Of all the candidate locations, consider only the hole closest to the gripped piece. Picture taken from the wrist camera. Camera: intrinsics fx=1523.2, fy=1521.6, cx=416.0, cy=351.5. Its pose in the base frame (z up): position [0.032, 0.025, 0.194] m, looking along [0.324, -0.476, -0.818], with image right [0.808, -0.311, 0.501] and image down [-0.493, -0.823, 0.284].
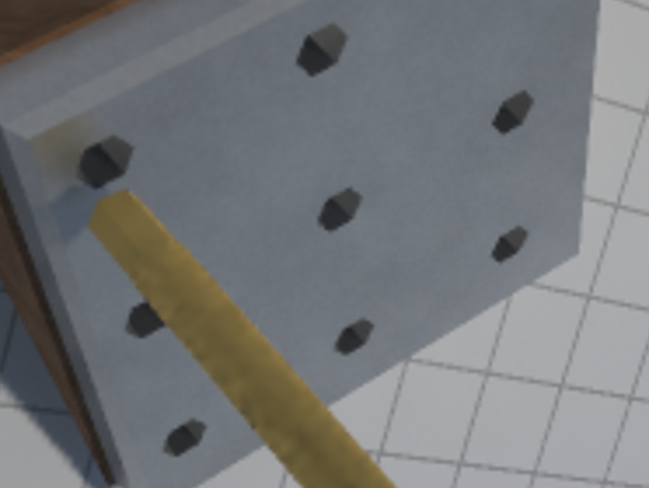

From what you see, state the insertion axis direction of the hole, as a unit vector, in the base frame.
[0.00, 0.48, -0.88]
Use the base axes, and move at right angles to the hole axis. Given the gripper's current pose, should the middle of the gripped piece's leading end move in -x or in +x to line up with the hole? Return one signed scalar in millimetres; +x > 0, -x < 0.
1.8
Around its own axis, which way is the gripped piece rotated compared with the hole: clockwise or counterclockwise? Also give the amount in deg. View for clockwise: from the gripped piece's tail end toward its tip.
clockwise, 5 deg
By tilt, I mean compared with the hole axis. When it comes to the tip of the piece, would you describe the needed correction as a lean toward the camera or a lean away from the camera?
Toward
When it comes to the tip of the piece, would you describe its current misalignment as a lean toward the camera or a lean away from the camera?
Away
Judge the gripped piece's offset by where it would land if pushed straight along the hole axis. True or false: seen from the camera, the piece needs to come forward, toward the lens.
True
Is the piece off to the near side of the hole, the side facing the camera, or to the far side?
far
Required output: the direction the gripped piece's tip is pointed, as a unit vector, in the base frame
[0.00, 0.43, -0.90]
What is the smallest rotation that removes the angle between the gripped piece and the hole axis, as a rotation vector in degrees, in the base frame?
[3, 0, 0]
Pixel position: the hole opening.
[104, 162]
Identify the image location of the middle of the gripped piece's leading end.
[113, 212]
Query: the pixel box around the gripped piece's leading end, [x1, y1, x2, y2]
[86, 187, 139, 236]
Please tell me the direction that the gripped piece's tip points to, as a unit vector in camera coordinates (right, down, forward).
[-0.59, -0.61, 0.53]
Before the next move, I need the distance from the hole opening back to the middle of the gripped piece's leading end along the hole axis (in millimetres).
3.9 mm
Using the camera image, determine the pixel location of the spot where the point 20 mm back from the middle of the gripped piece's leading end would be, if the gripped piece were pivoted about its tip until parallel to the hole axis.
[213, 333]
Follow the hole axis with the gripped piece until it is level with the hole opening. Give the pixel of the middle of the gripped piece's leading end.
[95, 190]
